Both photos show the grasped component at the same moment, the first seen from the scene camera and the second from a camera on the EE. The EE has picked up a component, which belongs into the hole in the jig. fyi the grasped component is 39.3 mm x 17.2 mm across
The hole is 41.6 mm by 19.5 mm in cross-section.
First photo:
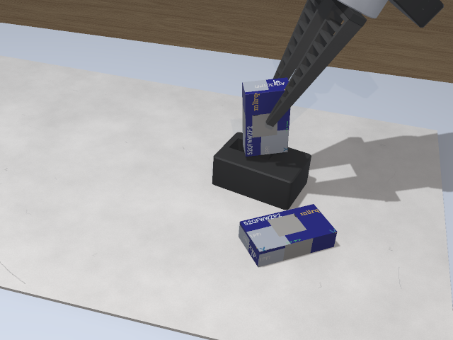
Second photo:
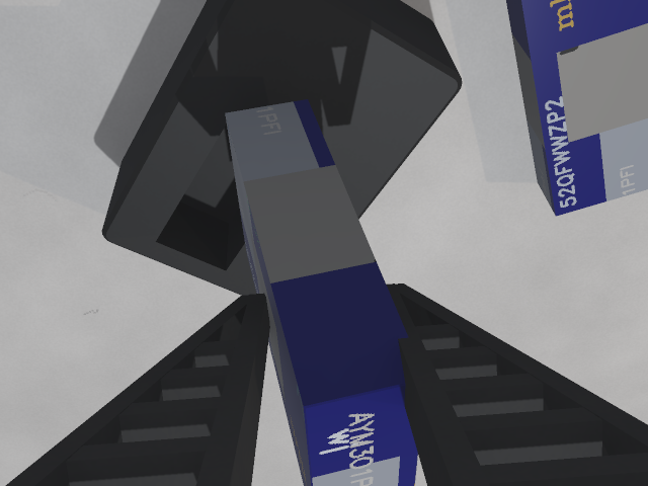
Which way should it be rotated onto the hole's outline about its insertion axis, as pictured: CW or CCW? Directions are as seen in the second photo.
CW
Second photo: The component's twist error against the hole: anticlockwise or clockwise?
The twist error is anticlockwise.
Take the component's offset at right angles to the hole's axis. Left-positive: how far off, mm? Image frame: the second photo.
-10.1 mm
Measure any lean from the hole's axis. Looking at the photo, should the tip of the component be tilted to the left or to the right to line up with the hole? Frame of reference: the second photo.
To the right.
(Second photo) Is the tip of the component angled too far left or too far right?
Too far left
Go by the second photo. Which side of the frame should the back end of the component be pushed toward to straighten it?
Left
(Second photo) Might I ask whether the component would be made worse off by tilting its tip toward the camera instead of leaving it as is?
Yes
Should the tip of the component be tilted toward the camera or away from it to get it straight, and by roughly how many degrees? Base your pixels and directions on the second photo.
Away from the camera, 5°
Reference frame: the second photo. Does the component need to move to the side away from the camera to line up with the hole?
Yes
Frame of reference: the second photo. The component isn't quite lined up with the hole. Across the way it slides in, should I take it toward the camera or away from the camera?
away
